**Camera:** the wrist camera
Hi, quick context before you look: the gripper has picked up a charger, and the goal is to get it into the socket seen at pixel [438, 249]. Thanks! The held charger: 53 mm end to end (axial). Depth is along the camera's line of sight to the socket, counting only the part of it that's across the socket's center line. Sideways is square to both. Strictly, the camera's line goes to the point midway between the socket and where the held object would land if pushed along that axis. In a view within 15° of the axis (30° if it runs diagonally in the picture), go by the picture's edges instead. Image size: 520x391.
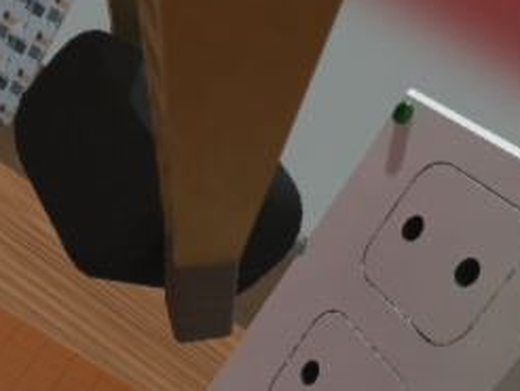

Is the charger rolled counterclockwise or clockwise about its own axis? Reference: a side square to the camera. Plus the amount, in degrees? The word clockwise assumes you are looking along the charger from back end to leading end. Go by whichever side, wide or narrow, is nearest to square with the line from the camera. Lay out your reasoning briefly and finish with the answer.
Across its leading end, its midline runs from (264, 216) to (279, 202)
Square to the camera, that would run from (268, 219) to (275, 199)
So it's rolled about 33° clockwise
Answer: Clockwise, 33°
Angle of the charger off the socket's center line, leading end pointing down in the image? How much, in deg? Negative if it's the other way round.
-4
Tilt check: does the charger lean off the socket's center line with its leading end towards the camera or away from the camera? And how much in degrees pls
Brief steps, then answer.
If it were straight, the charger would be seen about 57° from end-on
It's seen about 33° from end-on
Its back end leans 57 - 33 = 24° towards the camera, so its leading end points away from the camera
Answer: Away, 24°
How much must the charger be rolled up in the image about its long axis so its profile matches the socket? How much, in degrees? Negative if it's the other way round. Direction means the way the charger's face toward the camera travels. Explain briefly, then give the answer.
Across its leading end, its midline runs from (264, 216) to (279, 202)
Matched to the socket, that would run from (266, 218) to (278, 200)
So it's rolled about 16° down in the image
Answer: 16
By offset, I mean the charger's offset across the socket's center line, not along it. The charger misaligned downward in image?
Yes
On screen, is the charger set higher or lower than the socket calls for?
lower
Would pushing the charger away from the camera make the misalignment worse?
Yes
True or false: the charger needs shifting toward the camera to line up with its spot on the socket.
True
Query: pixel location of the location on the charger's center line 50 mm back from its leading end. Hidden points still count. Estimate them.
(96, 151)
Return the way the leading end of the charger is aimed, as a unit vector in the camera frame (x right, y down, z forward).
[0.62, 0.10, 0.78]
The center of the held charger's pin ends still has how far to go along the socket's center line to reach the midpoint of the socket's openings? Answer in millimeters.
29.6 mm
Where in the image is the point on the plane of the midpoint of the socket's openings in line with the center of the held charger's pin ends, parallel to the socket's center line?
(378, 261)
